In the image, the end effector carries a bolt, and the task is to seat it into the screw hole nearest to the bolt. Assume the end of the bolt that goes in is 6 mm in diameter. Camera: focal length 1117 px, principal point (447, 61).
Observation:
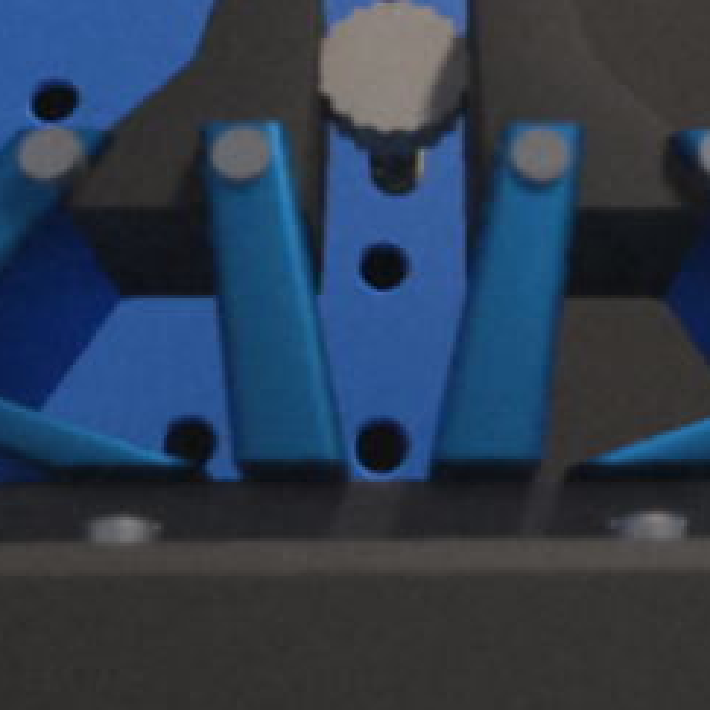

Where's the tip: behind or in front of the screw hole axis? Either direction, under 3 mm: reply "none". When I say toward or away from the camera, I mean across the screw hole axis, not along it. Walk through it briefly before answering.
Tip at (396, 173), screw hole at (383, 267)
Gap along the axis ≈ 28.3 mm
Pushed straight in, it lands at (379, 266)
Its miss has a component of 0.7 px away from the viewer
Scale that way ≈ 7.23 px/mm
Offset = 0.7 / 7.23 = 0.1 mm
Final answer: none
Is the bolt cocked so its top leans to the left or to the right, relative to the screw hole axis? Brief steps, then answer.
Tip at (396, 173)
20 mm back along its center line: (394, 80)
If it were straight, that would be at (413, 82)
The difference has a component of 18.5 px to the left
At about 10.57 px/mm, that's 18.5 / 10.57 = 1.8 mm
Its top leans asin(1.8 / 20) = 5° that way, so its tip points to the right
Final answer: Left
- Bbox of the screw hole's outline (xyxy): [359, 245, 406, 290]
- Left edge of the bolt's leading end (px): (370, 169)
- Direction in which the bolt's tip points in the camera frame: [-0.03, 0.53, 0.85]
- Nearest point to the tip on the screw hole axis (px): (401, 175)
